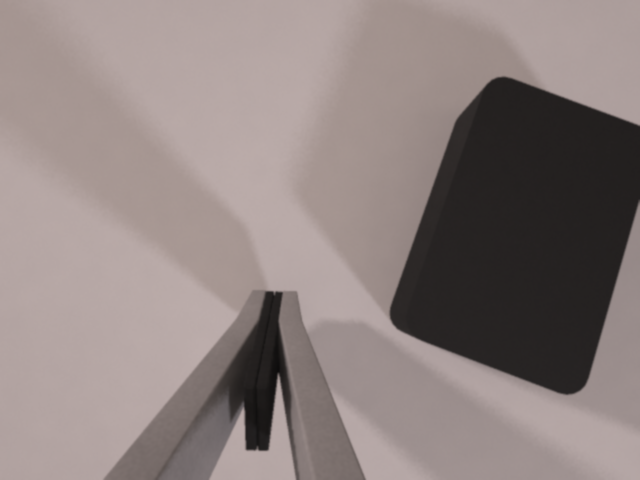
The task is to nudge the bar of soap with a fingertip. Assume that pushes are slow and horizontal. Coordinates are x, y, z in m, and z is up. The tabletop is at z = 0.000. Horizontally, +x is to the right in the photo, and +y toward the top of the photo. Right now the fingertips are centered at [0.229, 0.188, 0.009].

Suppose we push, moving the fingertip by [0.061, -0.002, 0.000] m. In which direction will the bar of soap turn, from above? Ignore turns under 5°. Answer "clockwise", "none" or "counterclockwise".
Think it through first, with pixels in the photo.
The push goes from [274, 315] to [474, 321].
In the photo, it goes mostly right.
The center of mass is at [513, 234]. Projected to the push's height, it's at [508, 235].
The push's line passes below the center of mass.
Pushing right, below the center of mass, turns it counterclockwise.
Answer: counterclockwise
